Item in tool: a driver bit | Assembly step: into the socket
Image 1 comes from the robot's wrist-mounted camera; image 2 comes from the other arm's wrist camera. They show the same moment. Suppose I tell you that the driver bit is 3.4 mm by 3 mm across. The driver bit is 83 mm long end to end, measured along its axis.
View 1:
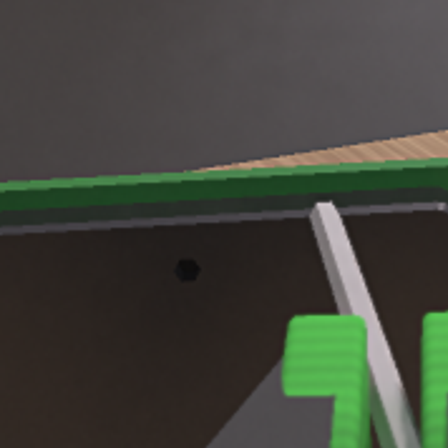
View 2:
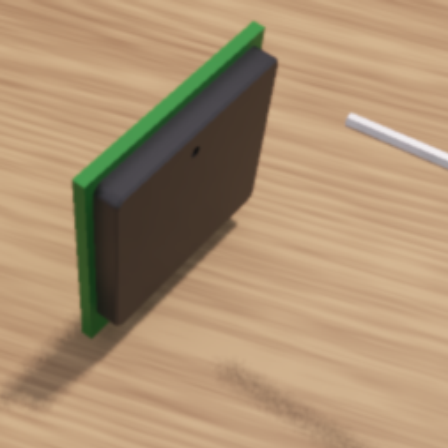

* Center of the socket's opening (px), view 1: (187, 270)
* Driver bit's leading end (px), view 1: (324, 214)
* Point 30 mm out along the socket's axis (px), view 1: (172, 356)
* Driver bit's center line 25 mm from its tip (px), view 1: (343, 270)
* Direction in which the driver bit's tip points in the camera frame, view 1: [-0.14, -0.08, 0.99]
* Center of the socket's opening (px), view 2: (195, 151)
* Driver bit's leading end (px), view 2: (347, 119)
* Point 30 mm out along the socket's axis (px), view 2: (289, 210)
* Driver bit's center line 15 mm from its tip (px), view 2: (404, 143)
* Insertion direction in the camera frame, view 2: [-0.77, -0.58, 0.28]
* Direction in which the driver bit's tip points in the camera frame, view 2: [-0.81, -0.49, 0.31]
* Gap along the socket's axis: 31 mm
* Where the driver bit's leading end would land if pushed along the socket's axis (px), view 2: (246, 61)
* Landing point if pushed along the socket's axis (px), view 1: (322, 142)
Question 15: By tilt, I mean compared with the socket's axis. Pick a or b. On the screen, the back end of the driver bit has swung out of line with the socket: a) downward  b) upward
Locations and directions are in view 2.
b
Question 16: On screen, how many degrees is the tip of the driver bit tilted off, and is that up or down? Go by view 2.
6°, down
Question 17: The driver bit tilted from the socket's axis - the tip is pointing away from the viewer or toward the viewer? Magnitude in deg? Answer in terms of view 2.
0°
